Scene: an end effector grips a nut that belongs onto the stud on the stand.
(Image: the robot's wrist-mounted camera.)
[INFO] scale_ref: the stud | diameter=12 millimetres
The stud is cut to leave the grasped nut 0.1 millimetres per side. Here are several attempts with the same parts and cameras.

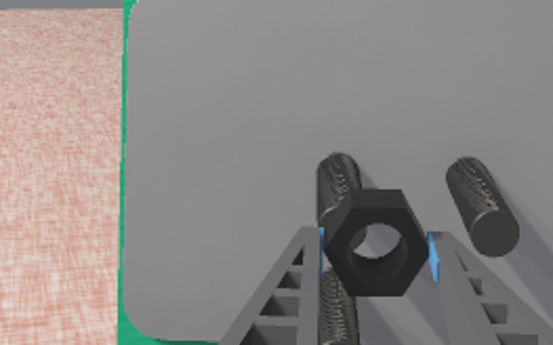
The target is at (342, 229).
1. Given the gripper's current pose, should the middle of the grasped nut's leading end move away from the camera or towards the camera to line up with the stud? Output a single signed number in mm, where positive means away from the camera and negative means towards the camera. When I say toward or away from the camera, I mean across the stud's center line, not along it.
4.6
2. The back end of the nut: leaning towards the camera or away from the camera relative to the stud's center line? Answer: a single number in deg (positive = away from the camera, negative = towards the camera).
3

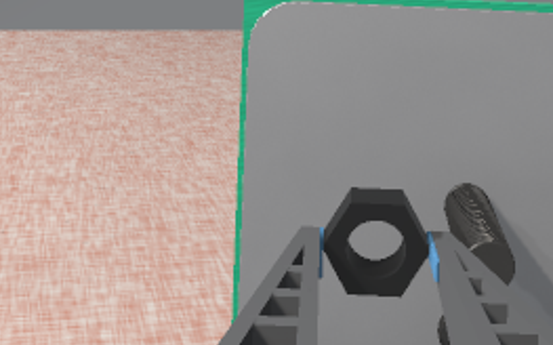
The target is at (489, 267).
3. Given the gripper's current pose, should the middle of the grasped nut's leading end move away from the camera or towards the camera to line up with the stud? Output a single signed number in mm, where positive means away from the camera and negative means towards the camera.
12.7
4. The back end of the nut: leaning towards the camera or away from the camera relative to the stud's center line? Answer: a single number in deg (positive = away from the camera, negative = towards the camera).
0

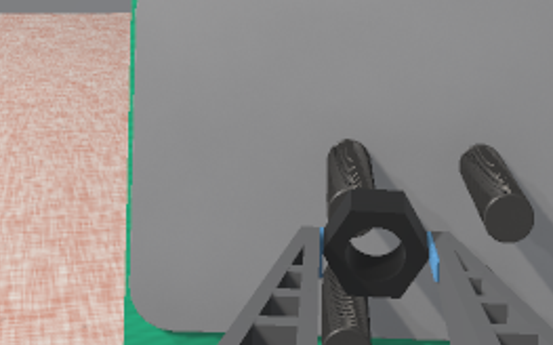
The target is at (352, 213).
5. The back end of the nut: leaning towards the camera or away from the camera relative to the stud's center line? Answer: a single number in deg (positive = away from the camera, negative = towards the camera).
8
